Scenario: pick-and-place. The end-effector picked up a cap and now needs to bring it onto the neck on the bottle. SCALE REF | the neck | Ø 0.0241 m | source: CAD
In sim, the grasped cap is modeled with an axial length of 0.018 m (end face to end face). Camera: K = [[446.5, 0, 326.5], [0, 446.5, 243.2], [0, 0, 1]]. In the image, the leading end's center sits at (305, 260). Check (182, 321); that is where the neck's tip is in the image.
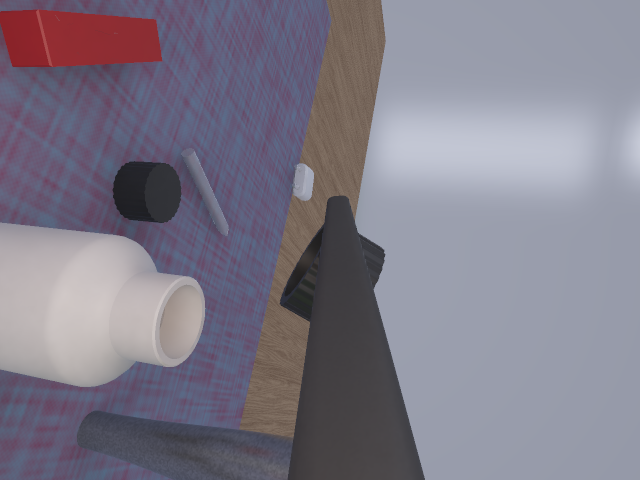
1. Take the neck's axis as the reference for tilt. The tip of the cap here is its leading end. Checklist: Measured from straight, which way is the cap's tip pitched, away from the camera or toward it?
The tip is pitched 28° toward the camera.
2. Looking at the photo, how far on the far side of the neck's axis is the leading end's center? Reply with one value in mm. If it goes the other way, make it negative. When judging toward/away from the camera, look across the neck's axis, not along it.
21
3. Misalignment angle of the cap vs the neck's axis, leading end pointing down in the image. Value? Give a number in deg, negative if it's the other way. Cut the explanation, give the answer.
-22
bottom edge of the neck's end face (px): (174, 365)
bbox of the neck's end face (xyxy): [155, 278, 205, 365]
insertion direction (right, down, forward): [-0.96, -0.10, 0.26]
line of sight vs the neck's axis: 59°
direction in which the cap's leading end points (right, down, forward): [-0.84, -0.51, -0.16]
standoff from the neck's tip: 25 mm
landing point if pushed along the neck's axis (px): (230, 252)
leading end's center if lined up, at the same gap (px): (270, 335)
